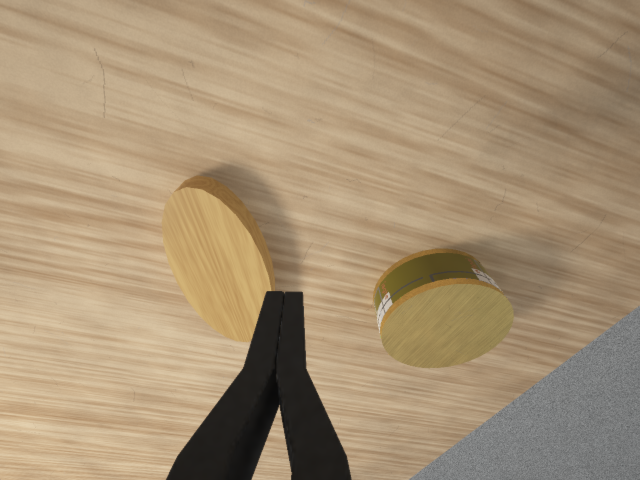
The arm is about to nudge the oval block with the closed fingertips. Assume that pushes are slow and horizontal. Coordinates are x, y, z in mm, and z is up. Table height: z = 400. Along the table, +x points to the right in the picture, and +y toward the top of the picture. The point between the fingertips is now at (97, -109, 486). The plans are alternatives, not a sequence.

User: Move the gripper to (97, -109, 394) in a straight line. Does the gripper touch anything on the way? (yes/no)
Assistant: yes

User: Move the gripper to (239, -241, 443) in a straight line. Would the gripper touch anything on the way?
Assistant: No.

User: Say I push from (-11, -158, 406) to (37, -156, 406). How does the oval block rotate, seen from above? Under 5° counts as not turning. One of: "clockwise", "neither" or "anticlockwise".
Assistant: neither

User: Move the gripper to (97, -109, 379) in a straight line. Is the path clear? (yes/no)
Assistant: no

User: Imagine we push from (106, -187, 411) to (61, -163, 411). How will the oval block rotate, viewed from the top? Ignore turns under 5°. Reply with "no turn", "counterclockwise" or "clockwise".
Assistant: no turn

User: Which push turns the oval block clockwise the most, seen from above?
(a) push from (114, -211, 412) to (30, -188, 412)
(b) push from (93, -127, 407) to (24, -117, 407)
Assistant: (a)

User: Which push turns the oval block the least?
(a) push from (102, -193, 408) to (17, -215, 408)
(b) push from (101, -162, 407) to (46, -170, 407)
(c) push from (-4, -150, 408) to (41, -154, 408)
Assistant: (c)

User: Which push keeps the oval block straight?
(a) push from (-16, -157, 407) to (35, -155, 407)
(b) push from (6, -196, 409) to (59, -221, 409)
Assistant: (a)
